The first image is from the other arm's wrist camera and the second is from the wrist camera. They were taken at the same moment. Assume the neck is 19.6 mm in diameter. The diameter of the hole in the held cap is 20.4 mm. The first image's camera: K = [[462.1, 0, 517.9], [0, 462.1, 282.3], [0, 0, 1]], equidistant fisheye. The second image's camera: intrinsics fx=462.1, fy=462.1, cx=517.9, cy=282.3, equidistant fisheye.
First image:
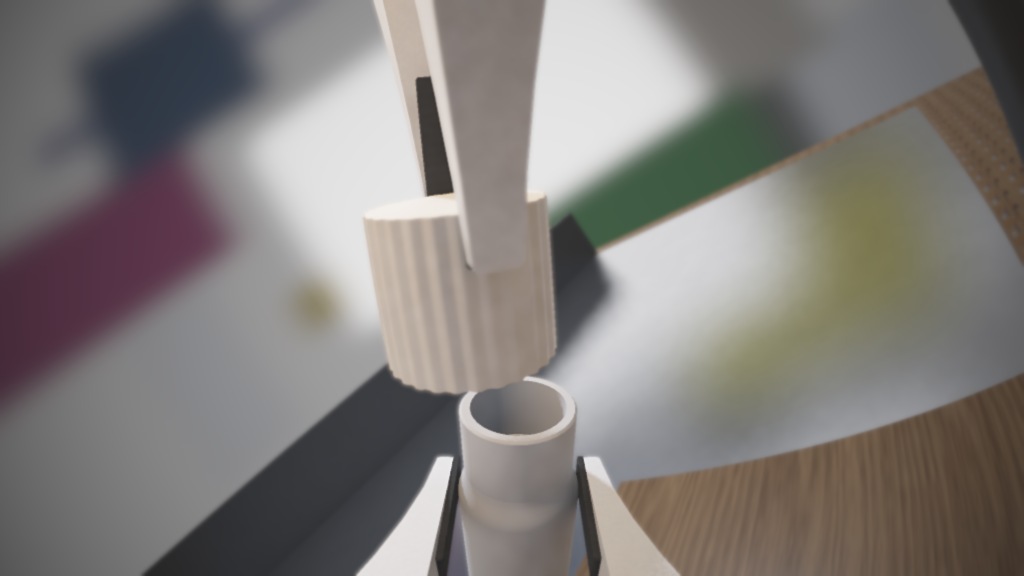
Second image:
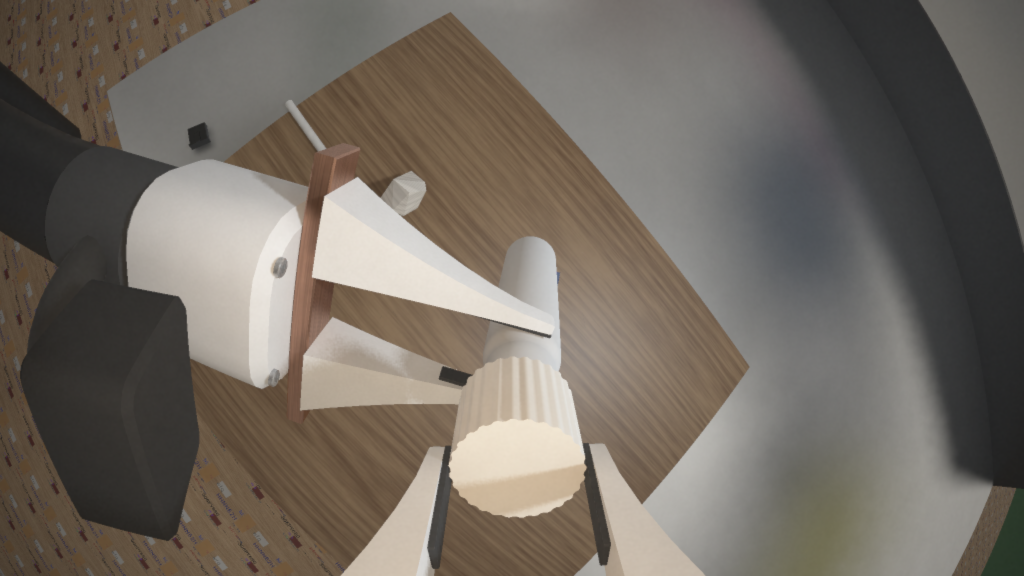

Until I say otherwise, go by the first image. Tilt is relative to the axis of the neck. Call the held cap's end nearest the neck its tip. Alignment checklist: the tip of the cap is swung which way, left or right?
right
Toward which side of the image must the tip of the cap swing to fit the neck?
Left
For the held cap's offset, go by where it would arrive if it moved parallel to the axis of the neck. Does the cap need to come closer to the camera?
No.
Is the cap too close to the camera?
Yes.
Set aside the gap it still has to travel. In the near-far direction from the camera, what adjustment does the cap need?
Move it farther from the camera.
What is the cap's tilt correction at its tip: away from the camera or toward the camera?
The tip needs 3° away from the camera.
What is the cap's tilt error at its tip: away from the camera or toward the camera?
The tip is off by 3° toward the camera.
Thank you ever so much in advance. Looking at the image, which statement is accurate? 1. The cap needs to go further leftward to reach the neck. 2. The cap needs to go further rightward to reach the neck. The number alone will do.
2
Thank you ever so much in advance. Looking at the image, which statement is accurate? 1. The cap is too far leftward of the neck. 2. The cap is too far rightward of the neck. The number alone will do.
1
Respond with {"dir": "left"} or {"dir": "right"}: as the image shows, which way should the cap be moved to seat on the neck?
{"dir": "right"}
